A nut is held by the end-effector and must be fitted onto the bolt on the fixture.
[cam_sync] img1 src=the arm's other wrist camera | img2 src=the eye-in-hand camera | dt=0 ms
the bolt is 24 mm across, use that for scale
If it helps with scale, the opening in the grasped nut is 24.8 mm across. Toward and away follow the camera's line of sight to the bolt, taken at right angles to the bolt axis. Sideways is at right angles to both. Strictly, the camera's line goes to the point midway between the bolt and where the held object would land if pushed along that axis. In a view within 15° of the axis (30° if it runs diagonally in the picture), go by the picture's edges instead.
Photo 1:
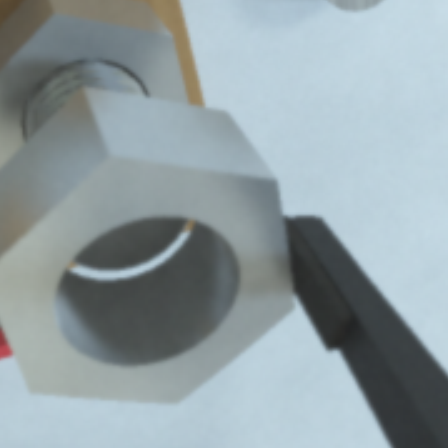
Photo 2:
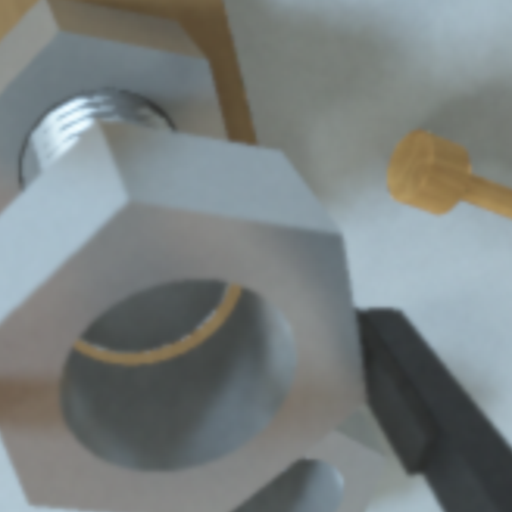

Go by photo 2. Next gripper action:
It's lined up and straight, so slide it straight on.
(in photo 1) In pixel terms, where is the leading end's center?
(119, 213)
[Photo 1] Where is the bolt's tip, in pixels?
(120, 212)
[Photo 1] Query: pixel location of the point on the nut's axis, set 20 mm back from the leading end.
(148, 294)
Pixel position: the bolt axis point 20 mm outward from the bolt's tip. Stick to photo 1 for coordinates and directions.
(149, 294)
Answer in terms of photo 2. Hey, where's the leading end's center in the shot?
(144, 280)
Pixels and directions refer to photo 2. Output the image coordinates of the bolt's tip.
(142, 278)
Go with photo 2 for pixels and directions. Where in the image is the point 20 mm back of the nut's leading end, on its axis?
(179, 380)
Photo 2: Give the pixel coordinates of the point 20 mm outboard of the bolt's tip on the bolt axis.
(177, 377)
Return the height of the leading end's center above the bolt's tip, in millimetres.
0.3 mm
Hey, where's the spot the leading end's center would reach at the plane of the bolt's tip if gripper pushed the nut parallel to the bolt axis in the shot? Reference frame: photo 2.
(144, 279)
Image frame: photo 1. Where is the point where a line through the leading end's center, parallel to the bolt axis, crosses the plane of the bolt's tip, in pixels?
(119, 212)
